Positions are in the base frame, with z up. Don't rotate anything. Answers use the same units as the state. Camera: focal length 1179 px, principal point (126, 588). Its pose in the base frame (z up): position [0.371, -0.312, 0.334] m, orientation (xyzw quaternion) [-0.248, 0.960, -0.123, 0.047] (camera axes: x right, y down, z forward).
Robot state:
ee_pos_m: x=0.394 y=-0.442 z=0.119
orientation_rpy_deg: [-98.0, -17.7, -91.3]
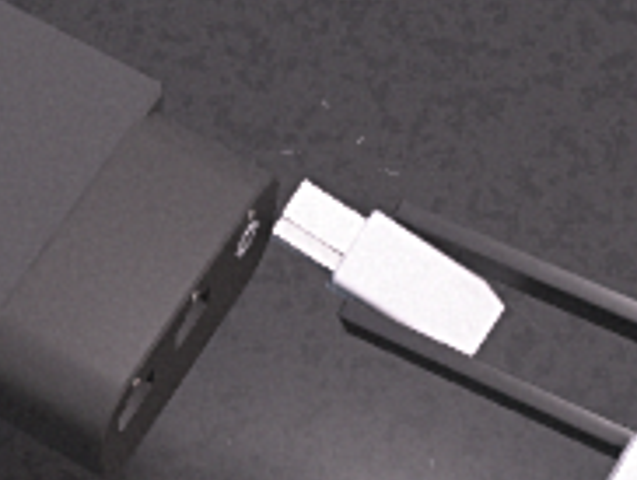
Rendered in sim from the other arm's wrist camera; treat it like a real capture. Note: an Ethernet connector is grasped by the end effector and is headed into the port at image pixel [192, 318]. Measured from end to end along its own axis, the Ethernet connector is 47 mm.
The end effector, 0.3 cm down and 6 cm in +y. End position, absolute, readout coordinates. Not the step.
x=0.394 y=-0.382 z=0.116
